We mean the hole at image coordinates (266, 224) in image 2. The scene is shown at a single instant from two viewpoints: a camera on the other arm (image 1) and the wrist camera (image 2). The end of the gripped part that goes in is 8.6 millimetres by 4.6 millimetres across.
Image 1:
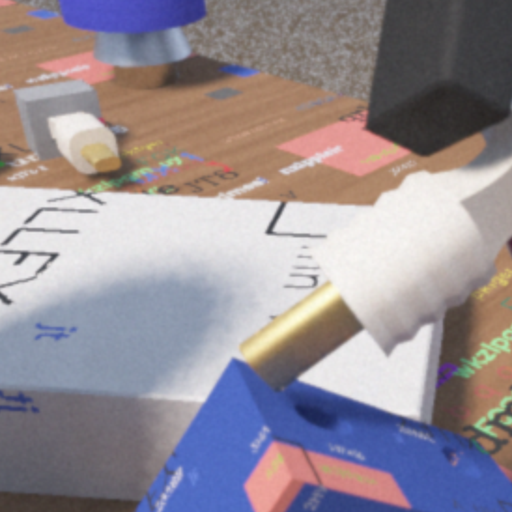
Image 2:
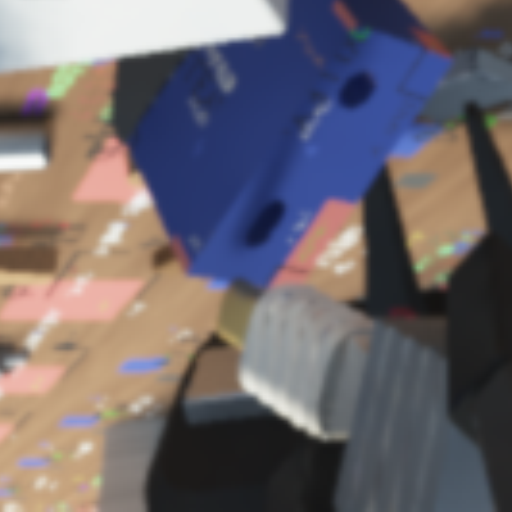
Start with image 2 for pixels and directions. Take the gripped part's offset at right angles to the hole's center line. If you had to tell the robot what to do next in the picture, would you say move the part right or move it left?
I'd say move it right.
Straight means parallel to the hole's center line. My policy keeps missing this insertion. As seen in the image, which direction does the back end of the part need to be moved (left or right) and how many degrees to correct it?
Left, 21 degrees
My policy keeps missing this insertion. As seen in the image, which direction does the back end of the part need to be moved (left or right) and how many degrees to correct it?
Left, 21 degrees
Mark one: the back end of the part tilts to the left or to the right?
right
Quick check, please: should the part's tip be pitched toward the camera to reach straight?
Yes
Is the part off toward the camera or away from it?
away
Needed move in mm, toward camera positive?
6.9 mm
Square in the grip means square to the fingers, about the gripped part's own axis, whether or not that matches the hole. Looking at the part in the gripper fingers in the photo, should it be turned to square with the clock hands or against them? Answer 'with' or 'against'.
with
